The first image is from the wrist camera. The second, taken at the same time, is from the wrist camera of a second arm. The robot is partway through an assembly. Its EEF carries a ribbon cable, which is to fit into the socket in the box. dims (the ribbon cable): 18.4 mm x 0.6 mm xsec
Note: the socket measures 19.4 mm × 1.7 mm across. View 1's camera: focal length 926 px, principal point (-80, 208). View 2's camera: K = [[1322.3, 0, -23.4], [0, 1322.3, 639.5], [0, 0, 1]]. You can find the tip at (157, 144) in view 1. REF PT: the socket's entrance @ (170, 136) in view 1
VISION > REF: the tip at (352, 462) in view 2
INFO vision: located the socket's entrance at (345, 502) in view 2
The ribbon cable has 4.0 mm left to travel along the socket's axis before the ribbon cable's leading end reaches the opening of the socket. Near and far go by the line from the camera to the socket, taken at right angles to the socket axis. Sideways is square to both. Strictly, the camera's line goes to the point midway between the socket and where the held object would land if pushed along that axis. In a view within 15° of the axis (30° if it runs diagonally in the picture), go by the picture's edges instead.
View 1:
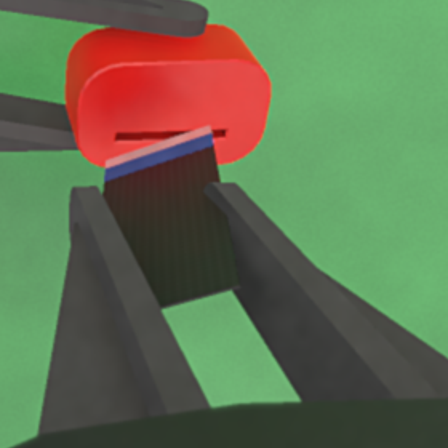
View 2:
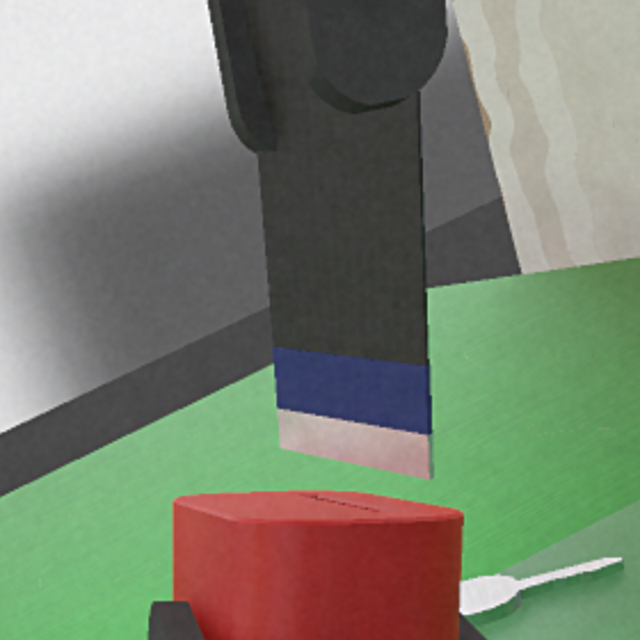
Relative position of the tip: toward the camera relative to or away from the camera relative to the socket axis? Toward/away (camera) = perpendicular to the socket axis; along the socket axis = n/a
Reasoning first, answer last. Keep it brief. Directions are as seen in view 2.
View 2: tip at (352, 462), socket at (345, 502)
View 1: tip at (157, 144), socket at (170, 136)
Let g be the gap along the axis, d the offset away from view 2's camera, and s the offset to the right in view 2
s ≈ 0.6 mm
In view 2 it looks 3.7 mm out along the axis: 1.0 g + 0.08 d = 3.7
In view 1 it looks -2.6 mm across the axis (right is positive): 0.66 d - 0.75 s = -2.6
Solving: g = 4.0 mm, d = -3.3 mm
Answer: Toward
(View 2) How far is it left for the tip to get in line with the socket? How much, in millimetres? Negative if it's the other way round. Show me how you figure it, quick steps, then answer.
Tip at (352, 462), socket at (345, 502)
Gap along the axis ≈ 4.0 mm
Pushed straight in, it lands at (351, 505)
Its miss has a component of 6.4 px right
Scale that way ≈ 11.04 px/mm
Offset = 6.4 / 11.04 = 0.6 mm
Answer: 0.6
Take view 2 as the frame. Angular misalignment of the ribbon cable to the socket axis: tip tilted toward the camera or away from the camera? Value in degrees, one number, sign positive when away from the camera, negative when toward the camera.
15
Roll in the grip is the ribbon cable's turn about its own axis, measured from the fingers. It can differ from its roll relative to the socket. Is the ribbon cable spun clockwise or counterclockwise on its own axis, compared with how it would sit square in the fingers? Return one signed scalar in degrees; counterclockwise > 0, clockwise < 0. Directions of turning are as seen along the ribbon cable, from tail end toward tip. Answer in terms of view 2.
24
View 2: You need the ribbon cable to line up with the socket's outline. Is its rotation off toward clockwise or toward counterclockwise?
It's off toward counterclockwise.
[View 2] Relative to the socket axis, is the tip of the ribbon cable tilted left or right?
Right
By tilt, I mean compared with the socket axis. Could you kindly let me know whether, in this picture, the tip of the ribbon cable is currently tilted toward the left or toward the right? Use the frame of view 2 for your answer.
The tip is tilted toward the right.
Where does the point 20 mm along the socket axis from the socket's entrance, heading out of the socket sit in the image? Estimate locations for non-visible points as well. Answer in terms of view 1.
(199, 197)
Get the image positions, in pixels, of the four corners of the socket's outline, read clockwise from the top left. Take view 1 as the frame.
(116, 133), (226, 130), (225, 138), (115, 142)
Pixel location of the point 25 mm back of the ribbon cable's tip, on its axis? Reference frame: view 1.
(158, 200)
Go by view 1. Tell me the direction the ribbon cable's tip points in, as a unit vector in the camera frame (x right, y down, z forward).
[0.22, -0.39, 0.89]
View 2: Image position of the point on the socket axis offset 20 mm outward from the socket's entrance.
(350, 285)
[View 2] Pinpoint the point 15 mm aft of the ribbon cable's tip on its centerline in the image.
(343, 299)
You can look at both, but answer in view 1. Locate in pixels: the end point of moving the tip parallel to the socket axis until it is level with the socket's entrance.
(152, 133)
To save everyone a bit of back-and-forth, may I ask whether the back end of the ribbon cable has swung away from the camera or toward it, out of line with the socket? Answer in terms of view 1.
Toward
